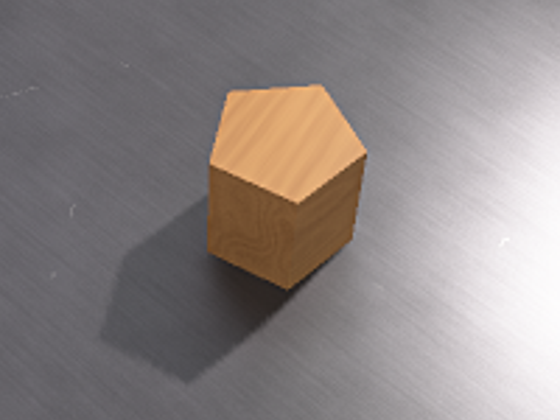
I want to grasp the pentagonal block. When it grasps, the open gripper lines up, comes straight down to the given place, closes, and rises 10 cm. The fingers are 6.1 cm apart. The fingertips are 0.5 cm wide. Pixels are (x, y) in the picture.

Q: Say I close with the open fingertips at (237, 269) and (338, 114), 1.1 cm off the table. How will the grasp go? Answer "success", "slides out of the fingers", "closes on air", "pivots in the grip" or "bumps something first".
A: success
